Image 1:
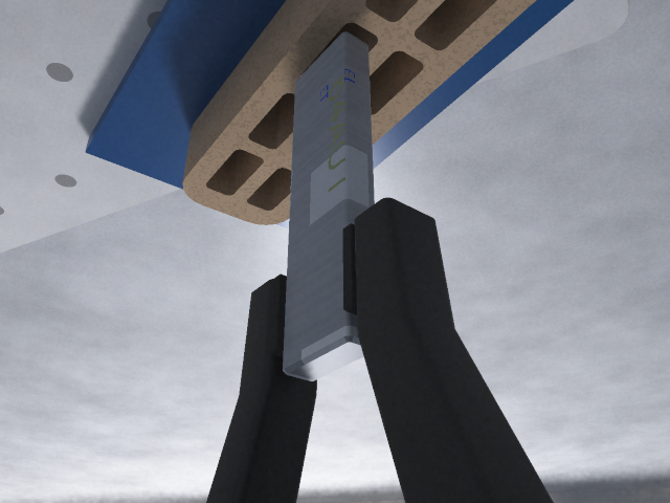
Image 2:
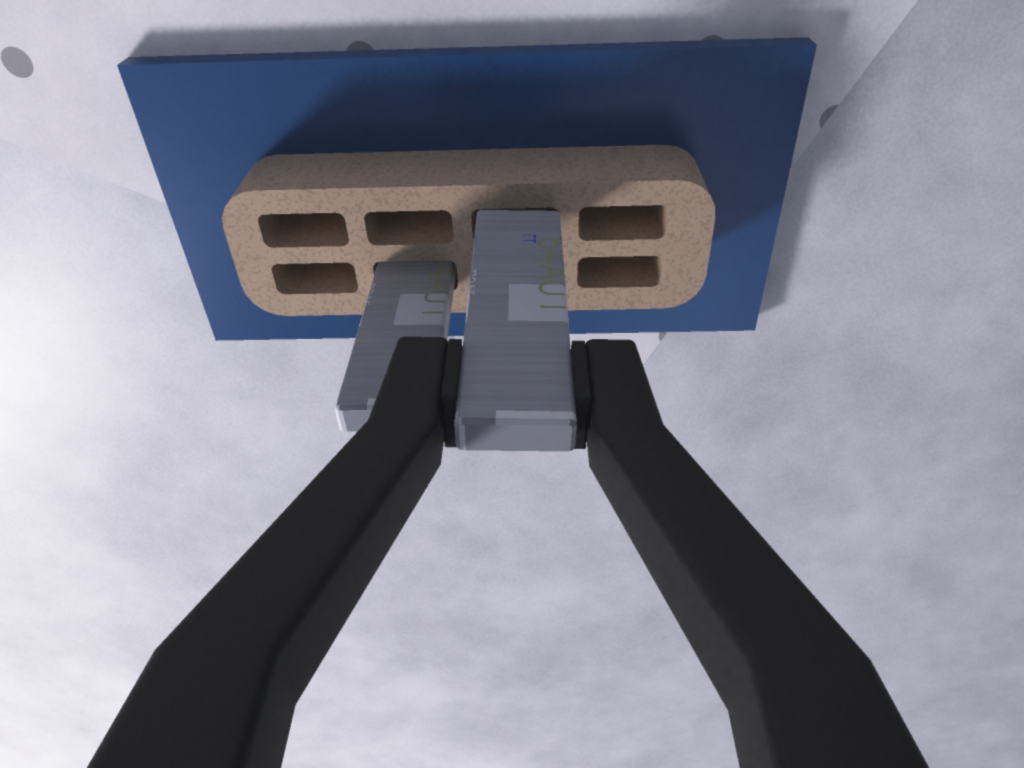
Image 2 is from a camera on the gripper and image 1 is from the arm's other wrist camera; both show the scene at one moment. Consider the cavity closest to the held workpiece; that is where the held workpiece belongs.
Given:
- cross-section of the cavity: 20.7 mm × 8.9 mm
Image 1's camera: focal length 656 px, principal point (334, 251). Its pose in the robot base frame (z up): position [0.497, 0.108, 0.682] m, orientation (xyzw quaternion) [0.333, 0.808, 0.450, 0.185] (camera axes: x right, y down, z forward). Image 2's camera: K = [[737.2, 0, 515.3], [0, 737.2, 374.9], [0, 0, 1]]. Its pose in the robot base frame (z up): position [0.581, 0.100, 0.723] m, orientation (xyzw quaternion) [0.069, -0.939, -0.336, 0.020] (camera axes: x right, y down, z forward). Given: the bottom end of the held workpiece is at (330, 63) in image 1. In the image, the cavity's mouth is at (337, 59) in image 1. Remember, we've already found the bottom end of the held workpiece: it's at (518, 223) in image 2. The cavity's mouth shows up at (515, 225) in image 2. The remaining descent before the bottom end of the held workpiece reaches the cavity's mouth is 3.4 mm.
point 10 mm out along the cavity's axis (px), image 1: (338, 91)
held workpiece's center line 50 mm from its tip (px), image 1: (329, 255)
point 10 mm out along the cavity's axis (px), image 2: (515, 246)
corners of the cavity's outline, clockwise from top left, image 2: (470, 209), (559, 207), (559, 241), (473, 243)
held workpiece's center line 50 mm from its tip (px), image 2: (516, 356)
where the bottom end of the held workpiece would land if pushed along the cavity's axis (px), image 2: (518, 216)
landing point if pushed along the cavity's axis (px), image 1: (330, 52)
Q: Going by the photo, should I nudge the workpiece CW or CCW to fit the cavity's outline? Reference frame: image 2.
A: Nudge it 2.3° CCW.
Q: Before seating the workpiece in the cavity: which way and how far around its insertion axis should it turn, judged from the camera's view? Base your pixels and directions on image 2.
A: counterclockwise 2.3°
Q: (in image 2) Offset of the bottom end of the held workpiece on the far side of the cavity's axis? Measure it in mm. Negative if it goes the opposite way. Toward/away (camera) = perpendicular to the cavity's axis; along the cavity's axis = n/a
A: -2.5
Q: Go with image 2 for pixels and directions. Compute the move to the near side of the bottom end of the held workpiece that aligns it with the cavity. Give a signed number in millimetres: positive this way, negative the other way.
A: -2.5
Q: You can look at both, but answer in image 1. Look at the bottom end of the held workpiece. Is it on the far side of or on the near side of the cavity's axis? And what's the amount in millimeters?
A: near side, 2.0 mm
